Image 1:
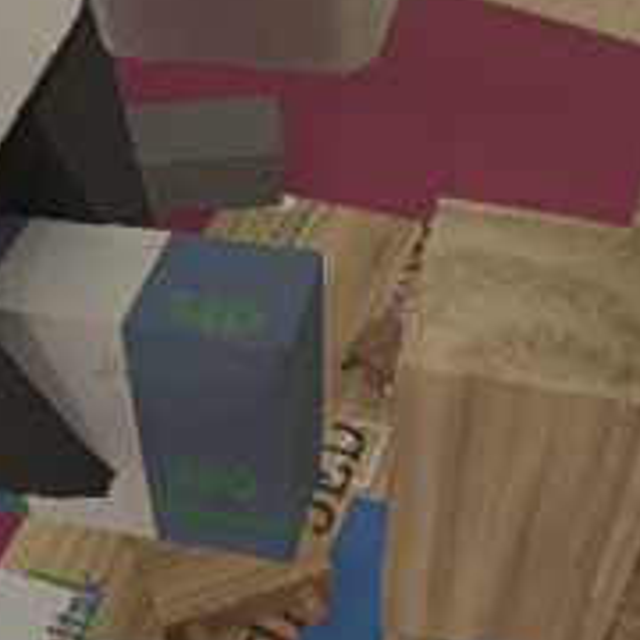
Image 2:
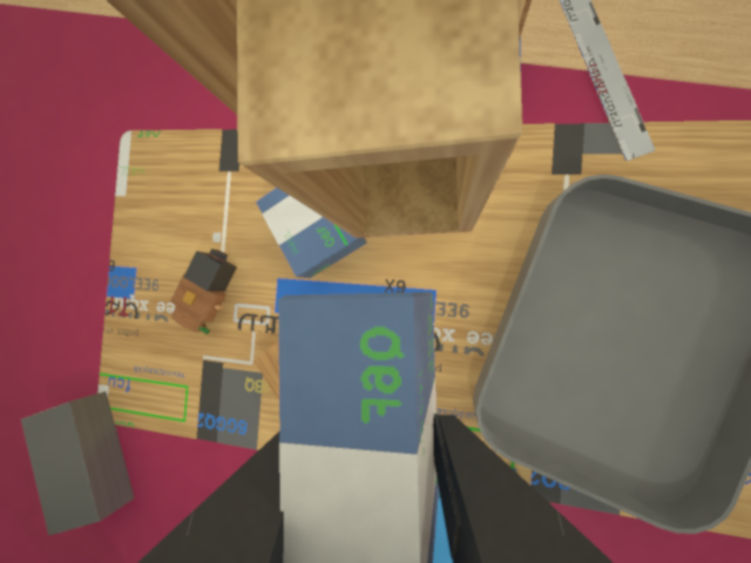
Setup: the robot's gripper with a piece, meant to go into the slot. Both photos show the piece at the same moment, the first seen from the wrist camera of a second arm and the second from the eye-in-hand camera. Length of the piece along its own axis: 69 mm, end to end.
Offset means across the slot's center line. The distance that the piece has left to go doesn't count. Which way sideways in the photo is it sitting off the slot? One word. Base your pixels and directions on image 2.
left
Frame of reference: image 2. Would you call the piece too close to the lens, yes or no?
No
